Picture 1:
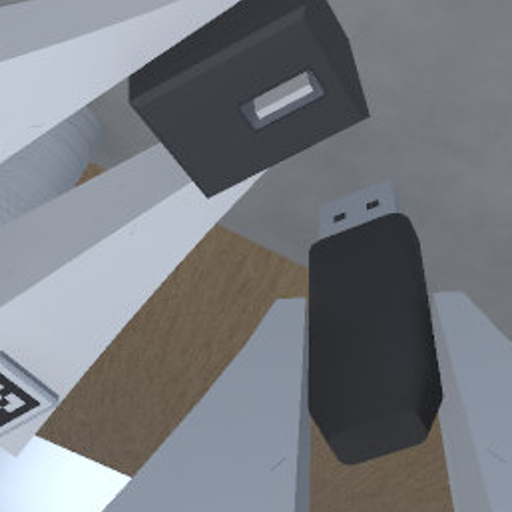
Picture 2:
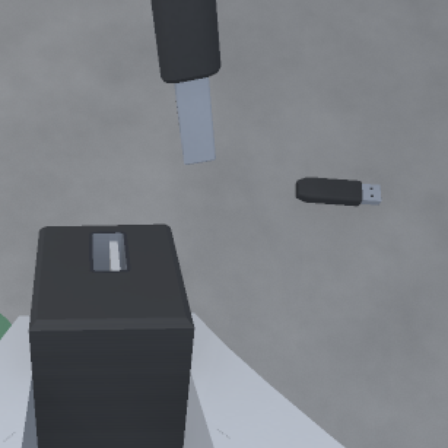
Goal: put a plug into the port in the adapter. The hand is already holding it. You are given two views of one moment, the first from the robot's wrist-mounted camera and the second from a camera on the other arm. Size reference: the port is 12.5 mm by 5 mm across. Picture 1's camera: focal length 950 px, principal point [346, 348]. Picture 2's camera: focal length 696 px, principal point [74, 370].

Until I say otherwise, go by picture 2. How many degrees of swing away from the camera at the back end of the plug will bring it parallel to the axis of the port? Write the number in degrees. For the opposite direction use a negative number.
3

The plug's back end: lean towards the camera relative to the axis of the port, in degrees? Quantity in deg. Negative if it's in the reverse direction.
3

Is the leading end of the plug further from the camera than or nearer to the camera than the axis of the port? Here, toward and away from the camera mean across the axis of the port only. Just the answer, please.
Further

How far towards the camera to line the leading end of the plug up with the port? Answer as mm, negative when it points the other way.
6

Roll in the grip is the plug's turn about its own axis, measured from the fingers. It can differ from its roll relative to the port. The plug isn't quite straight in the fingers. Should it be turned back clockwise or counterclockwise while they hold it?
It should be turned back clockwise, 22 degrees.

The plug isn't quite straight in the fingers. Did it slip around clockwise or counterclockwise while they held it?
It slipped around counterclockwise, 22 degrees.

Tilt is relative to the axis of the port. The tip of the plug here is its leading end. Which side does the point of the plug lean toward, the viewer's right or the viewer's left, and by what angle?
The viewer's right, 10°

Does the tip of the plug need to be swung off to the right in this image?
No.
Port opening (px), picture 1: [282, 100]
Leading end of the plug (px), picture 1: [360, 203]
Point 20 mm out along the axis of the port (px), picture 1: [296, 180]
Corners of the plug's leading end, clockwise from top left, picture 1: [318, 205], [391, 177], [402, 200], [330, 228]
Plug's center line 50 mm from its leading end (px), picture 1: [377, 434]
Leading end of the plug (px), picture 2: [197, 146]
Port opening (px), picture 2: [108, 251]
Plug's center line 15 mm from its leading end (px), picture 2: [186, 40]
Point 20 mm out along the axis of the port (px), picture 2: [109, 121]
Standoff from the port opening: 14 mm
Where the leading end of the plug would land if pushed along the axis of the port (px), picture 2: [189, 235]
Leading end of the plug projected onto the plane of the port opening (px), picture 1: [347, 146]

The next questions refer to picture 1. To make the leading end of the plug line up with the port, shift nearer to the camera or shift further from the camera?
Nearer

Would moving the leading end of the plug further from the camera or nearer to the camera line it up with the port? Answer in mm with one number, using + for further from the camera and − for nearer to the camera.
-11
